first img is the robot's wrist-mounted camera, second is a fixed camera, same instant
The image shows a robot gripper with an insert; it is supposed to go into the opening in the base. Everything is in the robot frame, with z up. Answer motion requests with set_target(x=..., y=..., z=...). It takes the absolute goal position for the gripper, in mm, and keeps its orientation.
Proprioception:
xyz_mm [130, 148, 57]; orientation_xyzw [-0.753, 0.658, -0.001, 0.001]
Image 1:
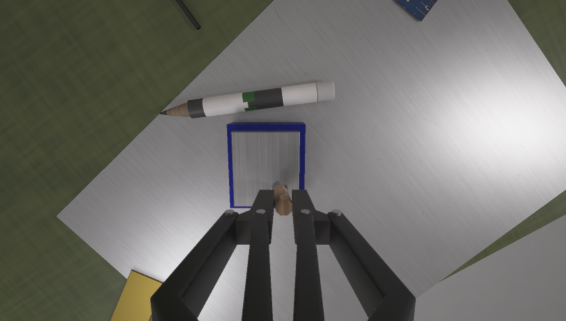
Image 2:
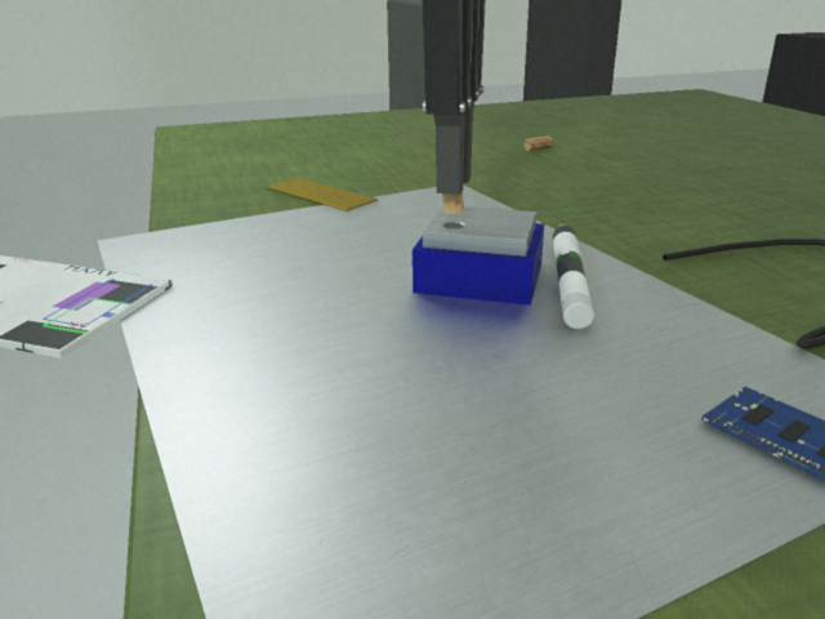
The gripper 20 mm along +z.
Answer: set_target(x=130, y=148, z=77)

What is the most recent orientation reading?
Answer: [-0.753, 0.658, -0.001, 0.001]
